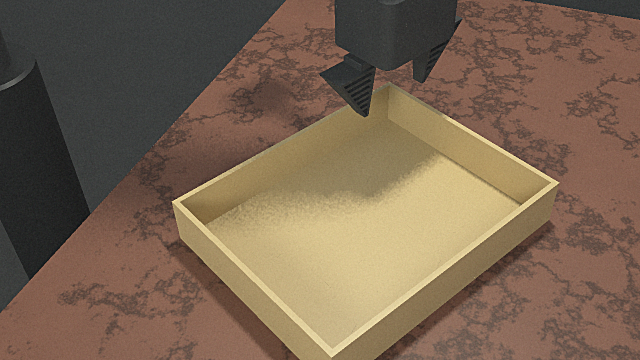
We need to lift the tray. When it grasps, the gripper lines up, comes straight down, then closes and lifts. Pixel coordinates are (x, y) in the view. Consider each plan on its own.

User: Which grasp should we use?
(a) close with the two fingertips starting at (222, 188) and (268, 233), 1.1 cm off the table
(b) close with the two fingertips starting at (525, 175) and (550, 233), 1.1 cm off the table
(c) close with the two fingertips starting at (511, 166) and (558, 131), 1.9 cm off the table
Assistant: (a)
